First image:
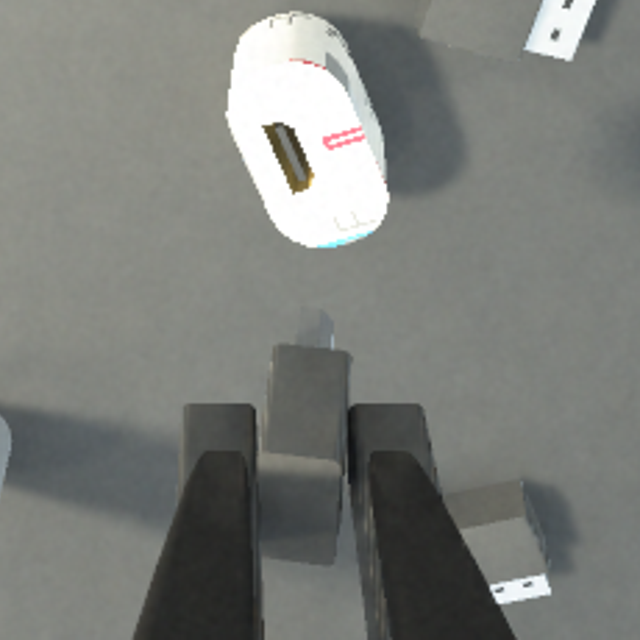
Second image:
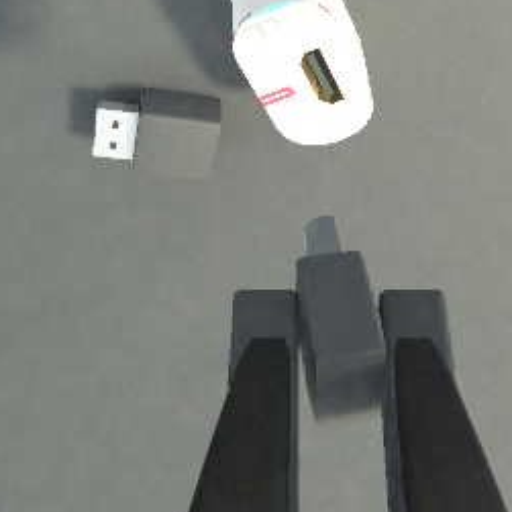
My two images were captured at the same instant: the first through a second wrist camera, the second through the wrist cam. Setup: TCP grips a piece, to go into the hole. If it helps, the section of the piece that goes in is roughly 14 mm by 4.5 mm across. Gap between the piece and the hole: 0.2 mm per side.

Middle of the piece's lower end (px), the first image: (316, 347)
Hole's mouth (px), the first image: (291, 156)
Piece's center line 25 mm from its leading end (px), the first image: (298, 501)
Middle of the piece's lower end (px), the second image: (317, 246)
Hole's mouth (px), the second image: (320, 78)
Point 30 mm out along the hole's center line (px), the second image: (337, 190)
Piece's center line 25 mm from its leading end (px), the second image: (348, 382)
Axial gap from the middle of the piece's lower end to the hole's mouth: 43 mm
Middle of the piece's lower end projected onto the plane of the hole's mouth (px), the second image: (297, 72)
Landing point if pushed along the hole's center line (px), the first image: (318, 166)
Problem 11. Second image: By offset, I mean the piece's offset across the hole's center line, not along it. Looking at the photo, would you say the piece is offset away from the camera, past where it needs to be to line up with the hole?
No
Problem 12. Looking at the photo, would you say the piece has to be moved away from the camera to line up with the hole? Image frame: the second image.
Yes
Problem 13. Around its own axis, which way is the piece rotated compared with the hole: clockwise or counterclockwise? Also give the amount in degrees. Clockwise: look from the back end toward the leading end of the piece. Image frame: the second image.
Clockwise, 22.3°
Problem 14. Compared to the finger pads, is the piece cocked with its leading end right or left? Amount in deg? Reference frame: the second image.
Left, 8.9°
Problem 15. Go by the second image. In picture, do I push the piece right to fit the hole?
Yes
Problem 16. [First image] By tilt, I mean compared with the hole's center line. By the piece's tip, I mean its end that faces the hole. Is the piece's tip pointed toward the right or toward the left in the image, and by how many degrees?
Toward the right, 4.5°
